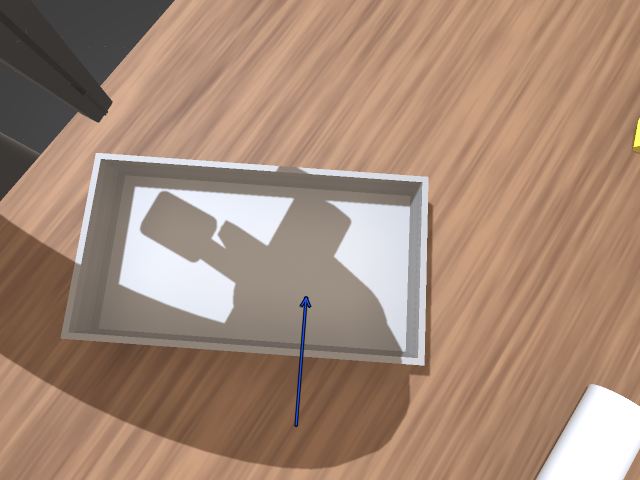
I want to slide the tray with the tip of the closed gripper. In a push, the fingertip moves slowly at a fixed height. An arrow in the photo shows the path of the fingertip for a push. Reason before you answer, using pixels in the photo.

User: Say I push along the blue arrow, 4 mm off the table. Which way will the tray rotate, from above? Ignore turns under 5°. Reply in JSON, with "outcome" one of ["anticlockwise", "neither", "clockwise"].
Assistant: Center of mass: [258, 258]
Path: [296, 425] to [306, 298]
Looking along the push, its line passes 35 mm right of the center of mass.
Pushing on the right turns it counterclockwise.
Answer: {"outcome": "anticlockwise"}
